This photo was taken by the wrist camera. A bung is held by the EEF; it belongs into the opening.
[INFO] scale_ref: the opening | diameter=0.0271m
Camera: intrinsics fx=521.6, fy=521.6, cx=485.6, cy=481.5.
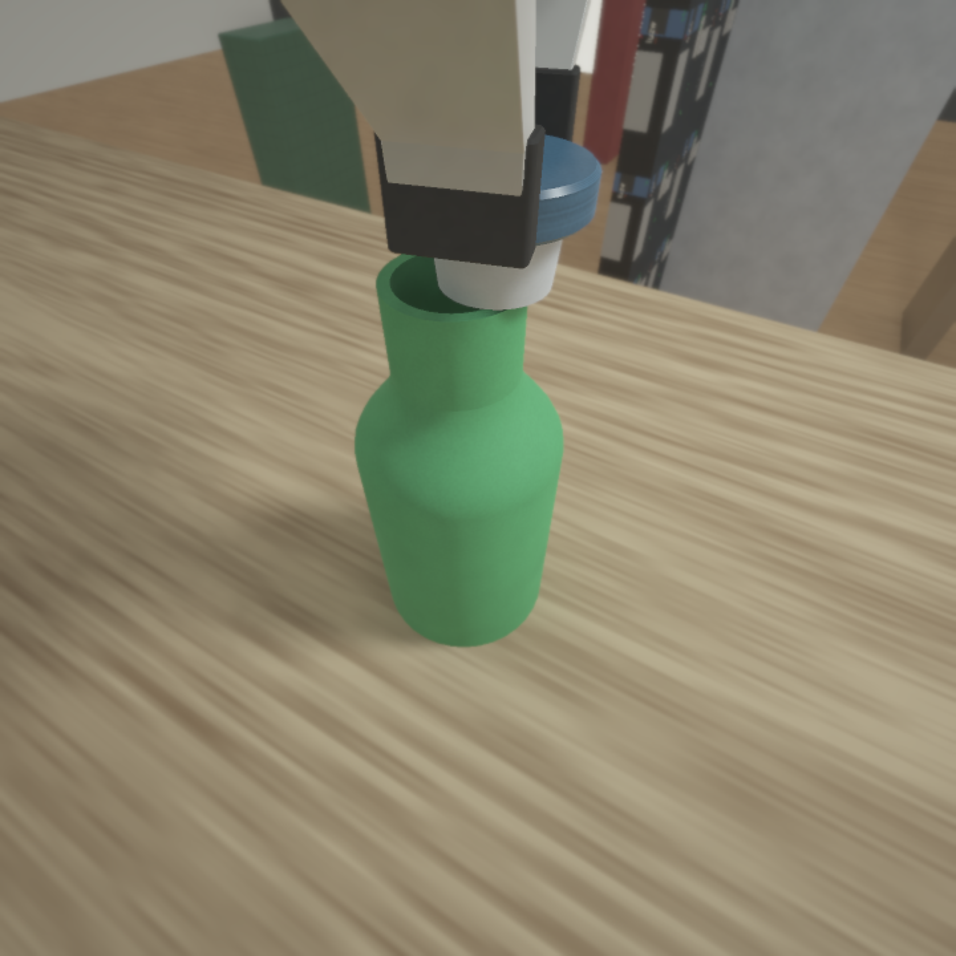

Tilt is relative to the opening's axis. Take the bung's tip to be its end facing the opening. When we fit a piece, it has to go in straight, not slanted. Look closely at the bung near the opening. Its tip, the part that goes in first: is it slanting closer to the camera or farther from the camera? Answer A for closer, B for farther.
A
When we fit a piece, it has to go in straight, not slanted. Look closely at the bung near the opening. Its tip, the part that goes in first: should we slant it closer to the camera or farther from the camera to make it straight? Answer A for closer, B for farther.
B
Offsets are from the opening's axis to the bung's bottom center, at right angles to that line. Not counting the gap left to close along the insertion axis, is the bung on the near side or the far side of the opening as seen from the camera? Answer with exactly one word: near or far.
near
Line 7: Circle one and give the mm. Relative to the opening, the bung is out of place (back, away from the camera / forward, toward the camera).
Forward, toward the camera, 1.8 mm
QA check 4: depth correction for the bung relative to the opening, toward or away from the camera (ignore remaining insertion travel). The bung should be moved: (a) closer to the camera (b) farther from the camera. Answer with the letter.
b
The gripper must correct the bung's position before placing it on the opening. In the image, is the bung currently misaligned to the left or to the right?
To the right
